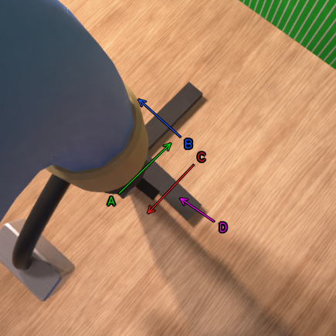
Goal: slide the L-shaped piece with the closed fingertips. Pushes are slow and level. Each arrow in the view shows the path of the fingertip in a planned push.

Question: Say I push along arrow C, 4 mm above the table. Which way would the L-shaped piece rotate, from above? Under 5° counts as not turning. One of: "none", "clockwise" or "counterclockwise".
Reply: clockwise
